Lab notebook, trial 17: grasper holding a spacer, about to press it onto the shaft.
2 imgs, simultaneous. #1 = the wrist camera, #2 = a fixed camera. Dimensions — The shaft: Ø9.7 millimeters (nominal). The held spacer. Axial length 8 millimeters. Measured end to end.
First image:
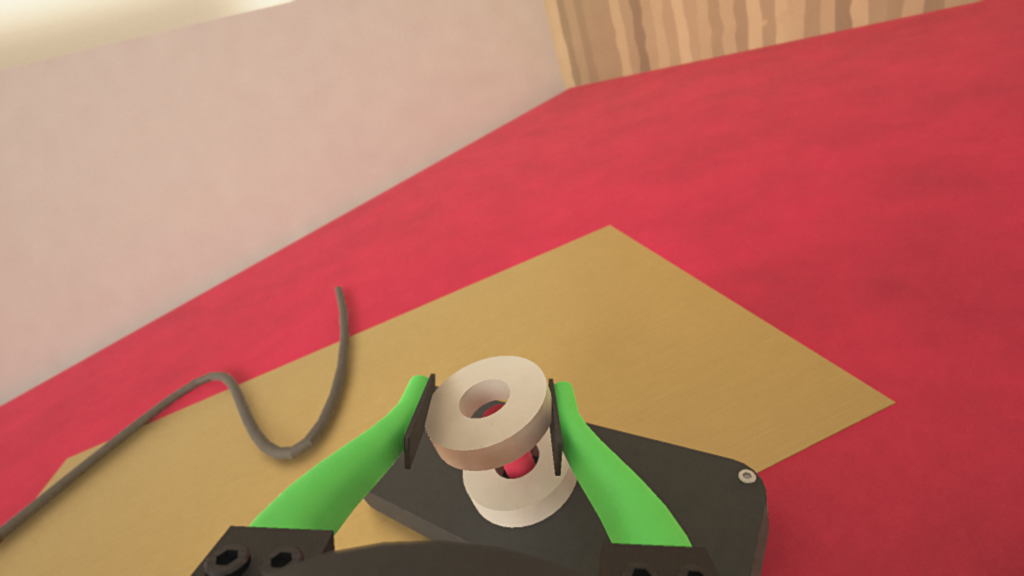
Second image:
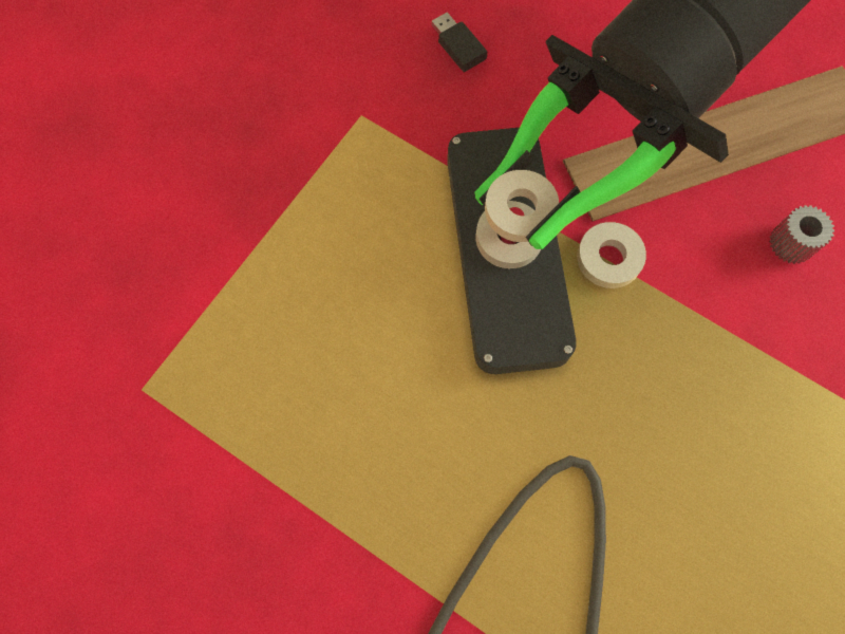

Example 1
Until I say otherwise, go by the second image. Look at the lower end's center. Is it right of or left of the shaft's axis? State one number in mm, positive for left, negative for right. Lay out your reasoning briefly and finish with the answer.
Lower end at (520, 209), shaft at (515, 215)
Gap along the axis ≈ 2.5 mm
Pushed straight on, it lands at (520, 211)
Its miss has a component of 3.8 px right
Scale that way ≈ 1.93 px/mm
Offset = 3.8 / 1.93 = 2.0 mm
Final answer: -2.0
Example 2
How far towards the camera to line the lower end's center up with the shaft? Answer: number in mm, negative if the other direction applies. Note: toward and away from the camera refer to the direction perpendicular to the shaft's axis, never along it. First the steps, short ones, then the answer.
The second image: lower end at (520, 209), shaft at (515, 215)
The first image: lower end at (493, 418), shaft at (496, 416)
Let g be the gap along the axis, d the offset away from the second image's camera, and s the offset to the right in the second image
s ≈ 2.0 mm
In the second image it looks 3.5 mm out along the axis: 0.45 g + 0.89 d = 3.5
In the first image it looks -0.2 mm out along the axis: 0.75 g - 0.64 d - 0.17 s = -0.2
Solving: g = 2.5 mm, d = 2.7 mm
Final answer: 2.7
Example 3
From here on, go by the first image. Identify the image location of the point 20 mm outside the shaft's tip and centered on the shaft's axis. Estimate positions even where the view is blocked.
(474, 367)
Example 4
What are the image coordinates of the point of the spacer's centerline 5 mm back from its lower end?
(488, 406)
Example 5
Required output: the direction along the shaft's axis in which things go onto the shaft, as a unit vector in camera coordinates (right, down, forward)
[0.31, 0.83, 0.47]
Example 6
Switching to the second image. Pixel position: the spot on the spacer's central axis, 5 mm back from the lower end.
(521, 205)
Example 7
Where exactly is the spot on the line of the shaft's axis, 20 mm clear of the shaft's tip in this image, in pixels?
(519, 197)
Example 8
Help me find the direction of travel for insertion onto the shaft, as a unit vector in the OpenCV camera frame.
[0.00, 0.32, 0.95]
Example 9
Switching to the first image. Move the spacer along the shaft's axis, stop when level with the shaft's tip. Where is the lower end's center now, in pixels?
(496, 424)
